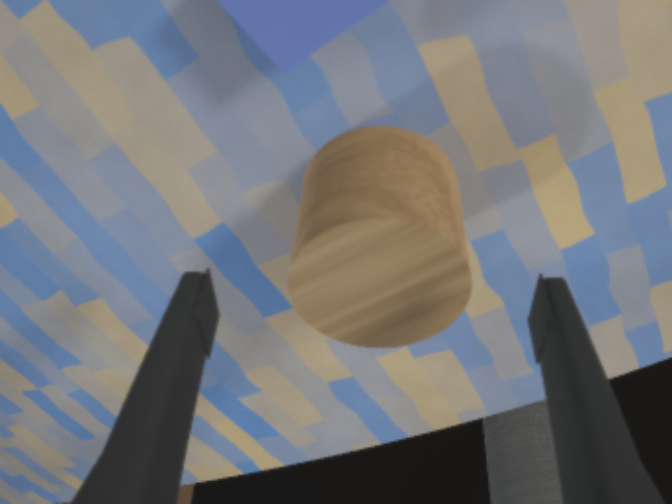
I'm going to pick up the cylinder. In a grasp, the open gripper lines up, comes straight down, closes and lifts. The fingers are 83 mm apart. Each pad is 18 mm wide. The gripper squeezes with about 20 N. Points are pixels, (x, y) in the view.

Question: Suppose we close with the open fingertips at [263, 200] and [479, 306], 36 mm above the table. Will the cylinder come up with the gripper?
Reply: Yes
